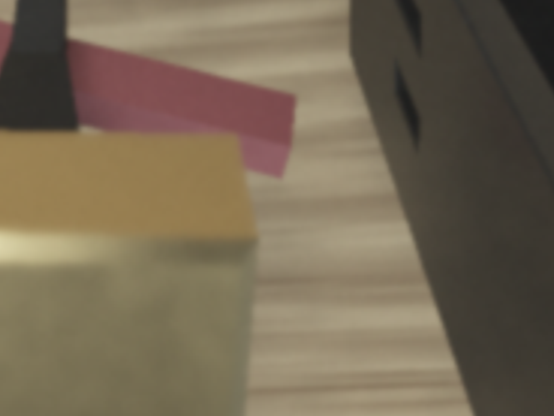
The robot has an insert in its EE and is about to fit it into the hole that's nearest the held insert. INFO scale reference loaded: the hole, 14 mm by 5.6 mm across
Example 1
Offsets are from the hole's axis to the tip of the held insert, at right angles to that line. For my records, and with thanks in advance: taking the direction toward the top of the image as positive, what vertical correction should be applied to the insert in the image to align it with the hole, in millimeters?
+3 mm
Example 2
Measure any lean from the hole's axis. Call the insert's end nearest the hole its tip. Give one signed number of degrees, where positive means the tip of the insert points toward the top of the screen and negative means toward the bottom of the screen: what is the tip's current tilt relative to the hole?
-19
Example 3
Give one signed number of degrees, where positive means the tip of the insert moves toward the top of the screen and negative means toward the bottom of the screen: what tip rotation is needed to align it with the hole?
19
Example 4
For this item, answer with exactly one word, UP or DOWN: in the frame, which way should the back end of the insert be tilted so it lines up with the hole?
DOWN
